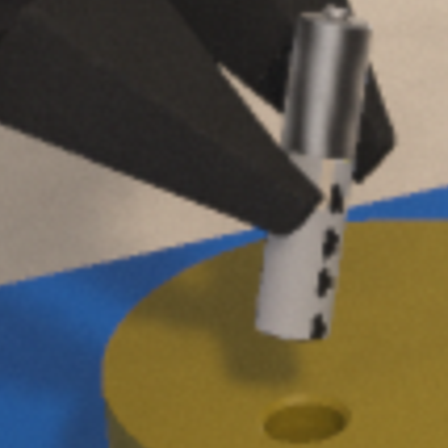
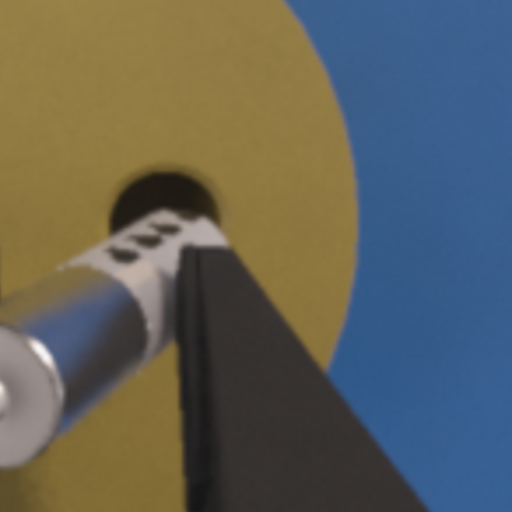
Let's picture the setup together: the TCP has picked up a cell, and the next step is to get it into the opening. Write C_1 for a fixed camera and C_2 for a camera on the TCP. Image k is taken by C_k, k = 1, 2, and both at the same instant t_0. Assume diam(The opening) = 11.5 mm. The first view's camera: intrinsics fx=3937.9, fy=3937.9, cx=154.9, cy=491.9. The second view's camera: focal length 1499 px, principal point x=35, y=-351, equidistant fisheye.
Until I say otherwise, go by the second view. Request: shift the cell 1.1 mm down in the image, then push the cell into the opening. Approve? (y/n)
No. That move goes the wrong way. Tilt the cell's tail end 22 degrees right, pivoting on its tip. Move the cell 1.1 mm up in the image. Then push it straight in.
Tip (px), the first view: x=291, y=333
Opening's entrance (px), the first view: x=303, y=418
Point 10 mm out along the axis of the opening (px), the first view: x=299, y=356
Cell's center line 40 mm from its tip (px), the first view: x=331, y=47
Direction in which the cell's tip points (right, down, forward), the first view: [-0.13, 0.96, 0.23]
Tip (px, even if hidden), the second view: x=177, y=263
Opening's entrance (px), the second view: x=165, y=227
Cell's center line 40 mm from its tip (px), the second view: x=9, y=380
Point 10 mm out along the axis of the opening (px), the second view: x=174, y=245
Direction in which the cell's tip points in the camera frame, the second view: [0.37, 0.18, 0.91]
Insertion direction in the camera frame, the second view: [0.00, 0.21, 0.98]
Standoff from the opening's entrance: 13.5 mm
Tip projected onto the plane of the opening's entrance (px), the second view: x=165, y=237
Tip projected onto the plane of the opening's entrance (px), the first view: x=297, y=416
